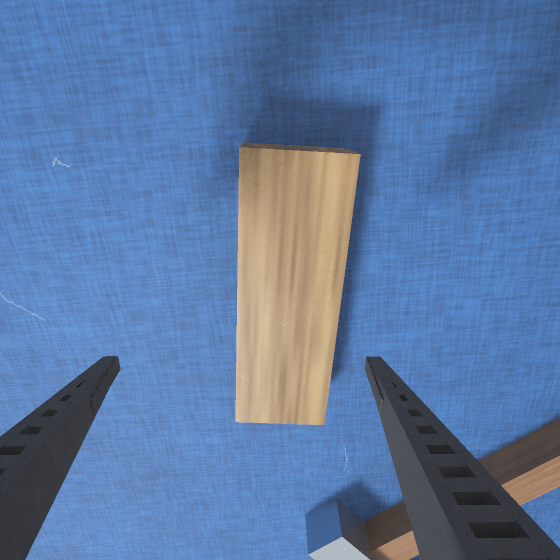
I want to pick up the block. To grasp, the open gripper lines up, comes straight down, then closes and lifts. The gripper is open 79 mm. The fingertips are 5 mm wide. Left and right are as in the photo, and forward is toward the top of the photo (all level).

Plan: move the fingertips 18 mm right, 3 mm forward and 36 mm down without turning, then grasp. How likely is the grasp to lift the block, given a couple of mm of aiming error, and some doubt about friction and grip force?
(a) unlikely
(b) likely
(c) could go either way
c

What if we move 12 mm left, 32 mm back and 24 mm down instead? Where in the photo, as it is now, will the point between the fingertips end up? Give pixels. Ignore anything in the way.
(221, 393)
